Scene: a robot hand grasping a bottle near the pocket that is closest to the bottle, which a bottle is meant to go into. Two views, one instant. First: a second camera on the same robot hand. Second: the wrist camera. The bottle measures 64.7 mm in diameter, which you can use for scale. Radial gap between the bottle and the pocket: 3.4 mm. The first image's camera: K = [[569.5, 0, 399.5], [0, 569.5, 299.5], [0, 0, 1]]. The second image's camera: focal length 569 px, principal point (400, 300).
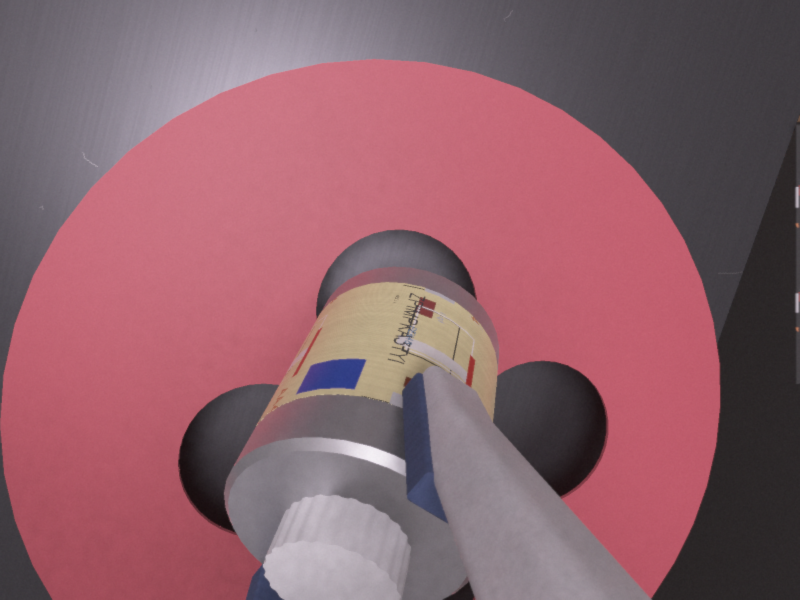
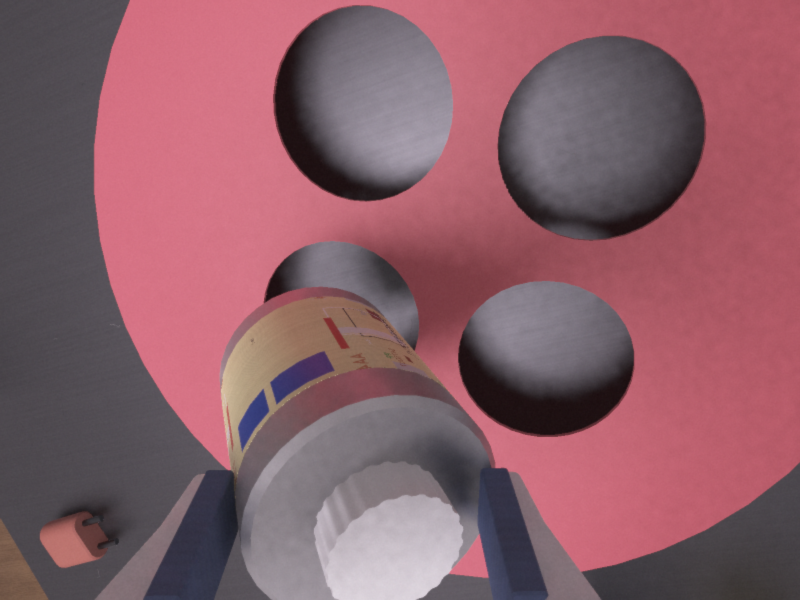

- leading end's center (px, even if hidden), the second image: (312, 369)
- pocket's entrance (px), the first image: (398, 311)
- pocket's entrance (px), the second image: (339, 320)
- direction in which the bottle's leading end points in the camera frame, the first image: [0.20, -0.54, 0.82]
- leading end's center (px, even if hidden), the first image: (408, 342)
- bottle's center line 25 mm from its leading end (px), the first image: (393, 389)
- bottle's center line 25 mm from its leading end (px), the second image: (328, 403)
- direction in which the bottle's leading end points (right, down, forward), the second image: [-0.34, -0.34, 0.88]

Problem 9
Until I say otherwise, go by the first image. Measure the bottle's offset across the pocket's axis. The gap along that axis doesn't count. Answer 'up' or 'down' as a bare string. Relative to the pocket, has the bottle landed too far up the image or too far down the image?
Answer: down

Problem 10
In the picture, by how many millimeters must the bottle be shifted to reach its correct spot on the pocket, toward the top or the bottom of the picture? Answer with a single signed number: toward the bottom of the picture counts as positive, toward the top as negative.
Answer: -3.7 mm
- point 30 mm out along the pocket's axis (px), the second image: (315, 348)
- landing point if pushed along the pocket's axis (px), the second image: (349, 322)
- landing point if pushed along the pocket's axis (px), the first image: (391, 319)

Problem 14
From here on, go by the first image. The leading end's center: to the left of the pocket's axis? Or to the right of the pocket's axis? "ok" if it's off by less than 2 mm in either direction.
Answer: left

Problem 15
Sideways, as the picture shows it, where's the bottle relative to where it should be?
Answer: Too far left
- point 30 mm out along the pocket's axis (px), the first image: (409, 323)

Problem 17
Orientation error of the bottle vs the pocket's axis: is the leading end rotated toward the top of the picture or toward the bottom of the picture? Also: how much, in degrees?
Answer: 24° up

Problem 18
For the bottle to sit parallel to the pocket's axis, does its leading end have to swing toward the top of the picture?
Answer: no
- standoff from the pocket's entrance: 47.0 mm
